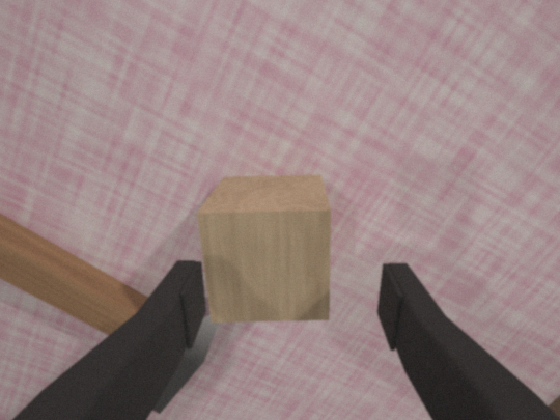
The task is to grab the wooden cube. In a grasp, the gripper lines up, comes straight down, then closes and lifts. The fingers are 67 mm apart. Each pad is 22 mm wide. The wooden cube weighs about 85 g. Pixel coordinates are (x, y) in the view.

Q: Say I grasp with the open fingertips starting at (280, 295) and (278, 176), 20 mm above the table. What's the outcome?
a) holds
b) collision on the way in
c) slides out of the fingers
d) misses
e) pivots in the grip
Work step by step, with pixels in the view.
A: Way in: clear.
The fingers overlap it by 32 mm from their tips.
Width at the pads: 51 mm
Once gripped, the pads press on it head-on.
Weight: about 85 g
Center of mass: (271, 241), 4 mm horizontally from the middle of where it's gripped
The pads can hold that.
Answer: a
